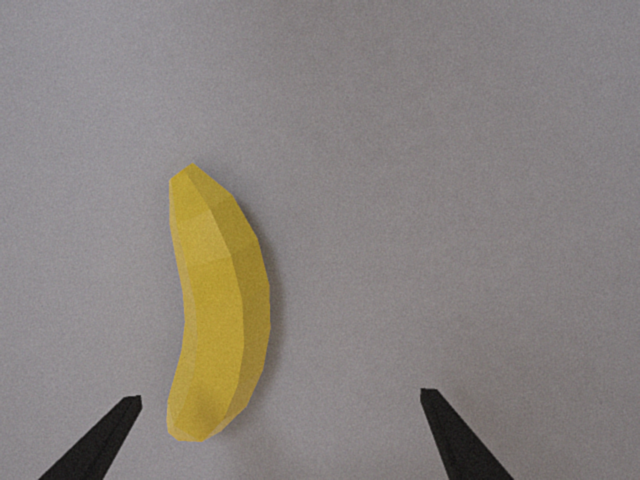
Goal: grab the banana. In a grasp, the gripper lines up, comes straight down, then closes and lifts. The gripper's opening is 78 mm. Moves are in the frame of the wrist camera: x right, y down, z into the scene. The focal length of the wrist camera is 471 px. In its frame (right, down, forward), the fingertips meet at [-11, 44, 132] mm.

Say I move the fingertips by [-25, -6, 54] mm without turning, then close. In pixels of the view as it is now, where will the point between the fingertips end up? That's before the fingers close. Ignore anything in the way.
[230, 335]

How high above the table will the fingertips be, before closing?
7 mm

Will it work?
Yes.
